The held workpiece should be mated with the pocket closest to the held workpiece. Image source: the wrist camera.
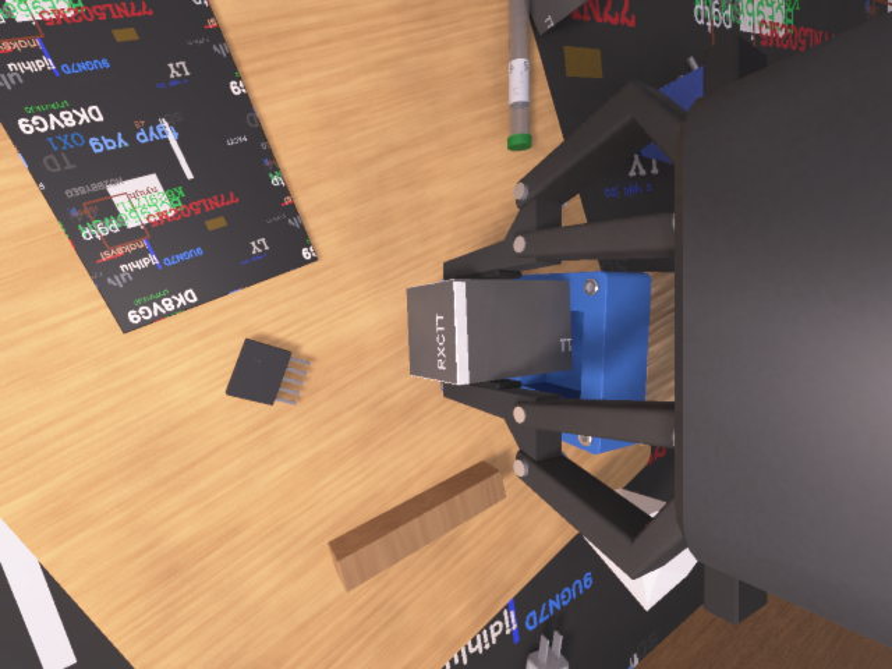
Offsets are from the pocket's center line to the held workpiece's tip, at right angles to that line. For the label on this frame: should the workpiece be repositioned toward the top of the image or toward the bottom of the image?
Bottom
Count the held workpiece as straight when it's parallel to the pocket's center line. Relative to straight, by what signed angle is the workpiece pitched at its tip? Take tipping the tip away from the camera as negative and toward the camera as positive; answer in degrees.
-2°
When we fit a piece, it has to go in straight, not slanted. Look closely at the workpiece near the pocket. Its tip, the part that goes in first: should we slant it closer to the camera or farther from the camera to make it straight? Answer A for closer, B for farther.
A
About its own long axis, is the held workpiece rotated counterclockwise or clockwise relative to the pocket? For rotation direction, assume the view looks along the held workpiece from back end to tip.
counterclockwise
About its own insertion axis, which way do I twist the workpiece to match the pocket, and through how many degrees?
Clockwise, through 5 degrees.
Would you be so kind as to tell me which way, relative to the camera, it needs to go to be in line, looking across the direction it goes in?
Toward the camera
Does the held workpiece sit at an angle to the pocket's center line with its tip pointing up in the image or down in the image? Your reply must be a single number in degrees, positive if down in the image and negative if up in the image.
0
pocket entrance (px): [548, 351]
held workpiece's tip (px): [539, 325]
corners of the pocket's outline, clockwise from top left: [521, 307], [583, 311], [580, 403], [520, 385]
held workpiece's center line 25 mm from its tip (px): [490, 328]
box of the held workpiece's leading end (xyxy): [510, 280, 572, 369]
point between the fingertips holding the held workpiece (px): [454, 329]
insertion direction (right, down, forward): [0.88, -0.04, 0.48]
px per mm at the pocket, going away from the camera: 1.8
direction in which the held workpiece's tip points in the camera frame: [0.86, -0.05, 0.51]
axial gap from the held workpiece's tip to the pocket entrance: 2.2 mm
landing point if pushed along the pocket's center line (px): [543, 325]
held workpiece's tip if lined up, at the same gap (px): [544, 352]
